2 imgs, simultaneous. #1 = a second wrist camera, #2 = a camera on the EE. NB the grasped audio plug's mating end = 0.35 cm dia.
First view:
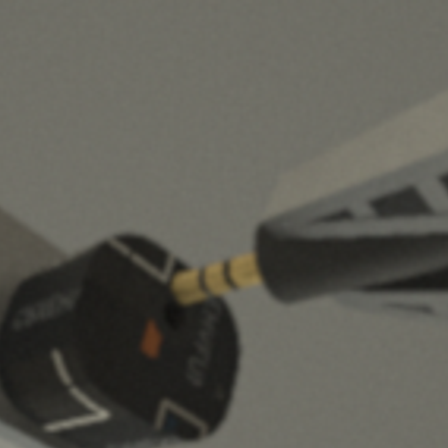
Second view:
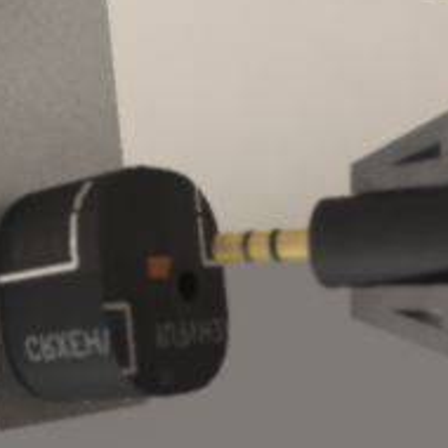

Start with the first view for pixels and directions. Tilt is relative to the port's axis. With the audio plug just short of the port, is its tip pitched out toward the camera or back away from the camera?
Out toward the camera
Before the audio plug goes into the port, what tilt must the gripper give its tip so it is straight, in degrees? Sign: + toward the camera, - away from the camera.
-6°
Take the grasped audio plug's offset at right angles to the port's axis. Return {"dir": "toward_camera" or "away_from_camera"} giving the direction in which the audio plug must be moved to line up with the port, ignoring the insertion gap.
{"dir": "away_from_camera"}
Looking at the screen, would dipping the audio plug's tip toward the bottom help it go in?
Yes
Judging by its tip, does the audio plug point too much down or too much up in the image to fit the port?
up
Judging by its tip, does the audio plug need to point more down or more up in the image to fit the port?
down
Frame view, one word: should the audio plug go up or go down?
down
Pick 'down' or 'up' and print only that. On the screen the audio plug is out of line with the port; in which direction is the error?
up
